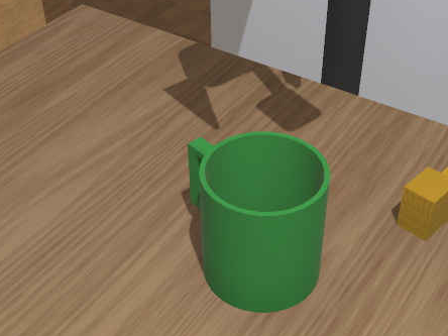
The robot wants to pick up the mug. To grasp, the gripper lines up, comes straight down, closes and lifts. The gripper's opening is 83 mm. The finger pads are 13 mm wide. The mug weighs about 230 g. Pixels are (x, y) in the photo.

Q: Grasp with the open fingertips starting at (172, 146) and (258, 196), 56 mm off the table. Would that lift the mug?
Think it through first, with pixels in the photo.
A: Way in: clear.
The fingers overlap it by 33 mm from their tips.
Width at the pads: 33 mm
Once gripped, the pads press on it about 5° from head-on.
Weight: about 230 g
Center of mass: (256, 224), 46 mm horizontally from the middle of where it's gripped
The pads can hold that.
Answer: Yes.
